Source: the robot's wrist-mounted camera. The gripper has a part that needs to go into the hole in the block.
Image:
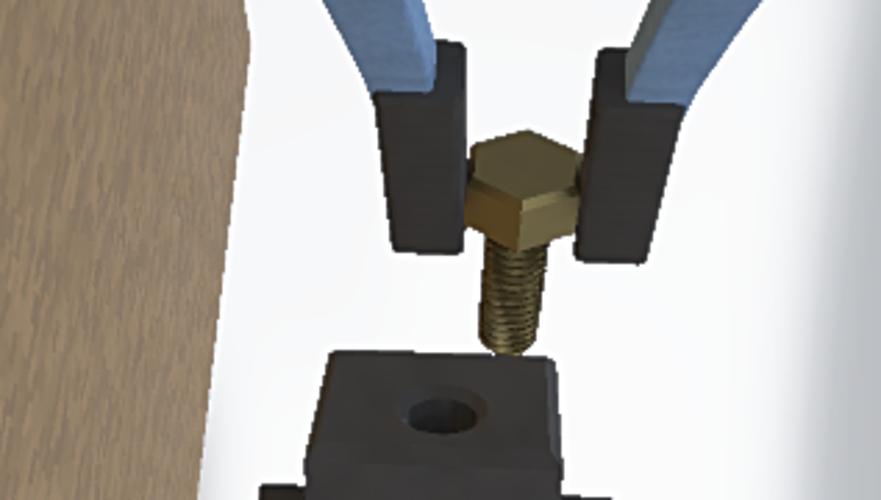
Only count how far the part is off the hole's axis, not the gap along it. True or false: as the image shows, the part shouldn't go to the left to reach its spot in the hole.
False
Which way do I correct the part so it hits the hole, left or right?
left
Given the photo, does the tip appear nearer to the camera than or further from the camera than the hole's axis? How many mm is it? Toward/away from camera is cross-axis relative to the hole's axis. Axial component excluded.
further, 1.2 mm
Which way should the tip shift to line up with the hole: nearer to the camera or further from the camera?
nearer
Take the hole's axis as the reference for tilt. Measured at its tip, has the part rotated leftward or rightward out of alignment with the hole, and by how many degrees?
Leftward, 2°
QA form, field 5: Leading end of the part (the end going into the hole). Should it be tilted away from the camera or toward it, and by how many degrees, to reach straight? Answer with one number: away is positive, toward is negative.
-16°
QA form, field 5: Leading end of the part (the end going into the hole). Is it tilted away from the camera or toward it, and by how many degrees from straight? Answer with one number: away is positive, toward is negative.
16°
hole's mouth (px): (442, 408)
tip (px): (507, 335)
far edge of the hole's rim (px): (443, 389)
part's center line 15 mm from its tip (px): (516, 244)
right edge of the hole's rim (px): (477, 409)
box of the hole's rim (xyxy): [406, 389, 477, 428]
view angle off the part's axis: 45°
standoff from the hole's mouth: 10.6 mm
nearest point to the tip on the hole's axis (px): (443, 337)
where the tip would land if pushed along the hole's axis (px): (503, 405)
